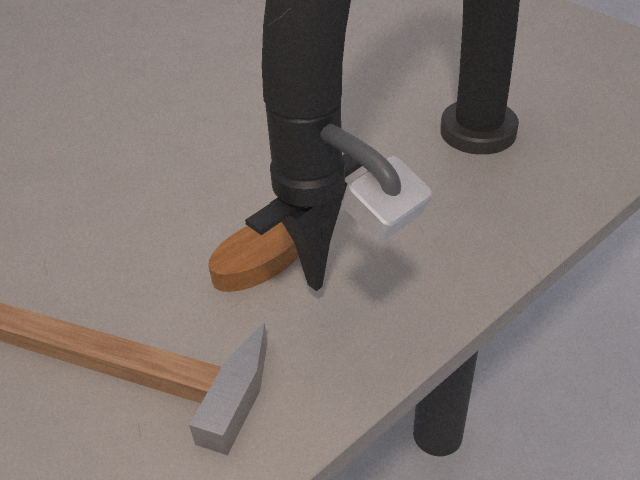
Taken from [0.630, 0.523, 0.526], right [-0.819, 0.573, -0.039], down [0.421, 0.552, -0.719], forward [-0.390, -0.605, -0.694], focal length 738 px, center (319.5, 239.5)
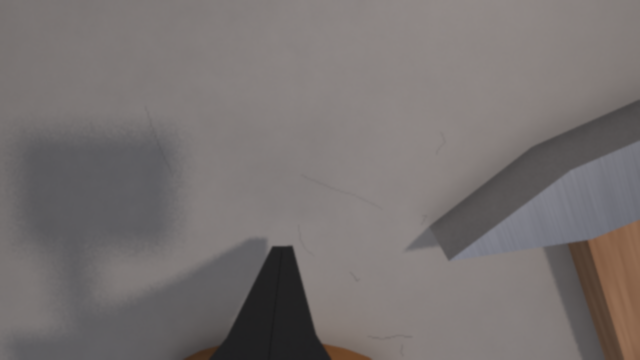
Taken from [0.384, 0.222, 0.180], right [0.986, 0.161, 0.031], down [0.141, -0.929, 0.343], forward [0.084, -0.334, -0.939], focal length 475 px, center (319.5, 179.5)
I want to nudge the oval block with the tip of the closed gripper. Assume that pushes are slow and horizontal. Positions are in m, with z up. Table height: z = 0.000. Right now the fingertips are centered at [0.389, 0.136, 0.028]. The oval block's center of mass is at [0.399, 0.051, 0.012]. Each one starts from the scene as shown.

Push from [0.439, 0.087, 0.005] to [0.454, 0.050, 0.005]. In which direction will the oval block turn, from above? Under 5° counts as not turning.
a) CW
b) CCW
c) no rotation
a

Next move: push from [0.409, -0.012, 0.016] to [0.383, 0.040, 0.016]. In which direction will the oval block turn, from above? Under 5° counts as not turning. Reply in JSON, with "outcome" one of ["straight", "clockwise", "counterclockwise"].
{"outcome": "clockwise"}

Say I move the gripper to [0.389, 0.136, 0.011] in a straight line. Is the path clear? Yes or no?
Yes

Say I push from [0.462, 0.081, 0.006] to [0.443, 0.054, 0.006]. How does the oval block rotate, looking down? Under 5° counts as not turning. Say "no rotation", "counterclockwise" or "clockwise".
clockwise

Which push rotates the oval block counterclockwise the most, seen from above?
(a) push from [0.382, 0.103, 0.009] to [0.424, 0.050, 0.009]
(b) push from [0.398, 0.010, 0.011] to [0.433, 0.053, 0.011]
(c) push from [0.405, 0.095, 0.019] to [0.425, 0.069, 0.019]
(b)

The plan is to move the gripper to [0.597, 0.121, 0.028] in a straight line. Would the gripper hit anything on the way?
No

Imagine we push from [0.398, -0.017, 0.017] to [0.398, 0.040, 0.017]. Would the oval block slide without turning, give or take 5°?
Yes.

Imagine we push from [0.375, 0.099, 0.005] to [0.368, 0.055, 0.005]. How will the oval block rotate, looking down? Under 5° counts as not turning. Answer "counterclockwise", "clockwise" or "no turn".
counterclockwise

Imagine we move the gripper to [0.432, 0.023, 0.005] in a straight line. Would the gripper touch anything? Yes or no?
Yes

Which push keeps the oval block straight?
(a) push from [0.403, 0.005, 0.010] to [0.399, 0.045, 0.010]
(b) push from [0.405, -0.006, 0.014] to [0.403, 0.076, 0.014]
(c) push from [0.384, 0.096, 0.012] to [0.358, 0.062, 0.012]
(a)

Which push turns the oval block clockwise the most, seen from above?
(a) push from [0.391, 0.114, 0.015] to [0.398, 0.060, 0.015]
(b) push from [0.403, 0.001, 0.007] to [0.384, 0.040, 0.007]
(b)

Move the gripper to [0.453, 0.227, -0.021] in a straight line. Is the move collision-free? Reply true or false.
false
